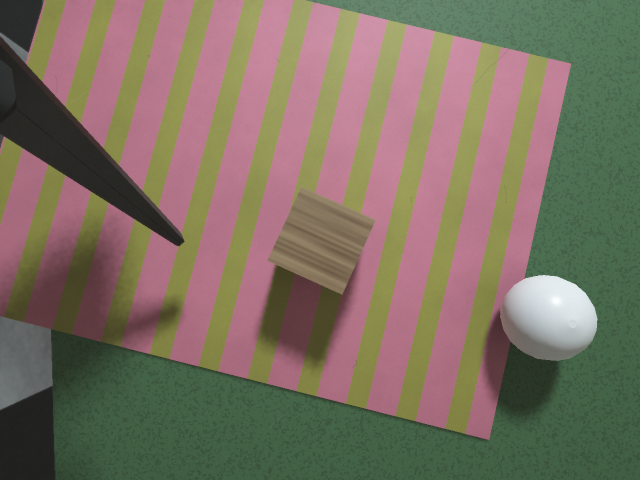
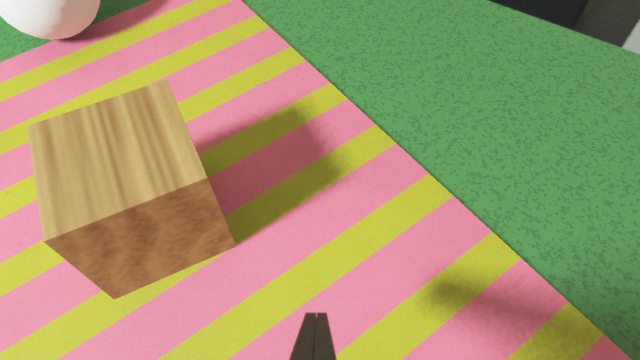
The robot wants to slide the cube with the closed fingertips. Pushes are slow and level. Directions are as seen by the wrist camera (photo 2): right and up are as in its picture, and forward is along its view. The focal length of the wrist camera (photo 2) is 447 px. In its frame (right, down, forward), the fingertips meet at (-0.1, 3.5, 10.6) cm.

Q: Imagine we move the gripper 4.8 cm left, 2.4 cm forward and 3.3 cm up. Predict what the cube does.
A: It slides along with almost no turn.

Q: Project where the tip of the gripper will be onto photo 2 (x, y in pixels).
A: (153, 187)

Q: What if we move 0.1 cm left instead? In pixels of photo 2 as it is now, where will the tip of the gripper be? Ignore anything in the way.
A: (311, 326)
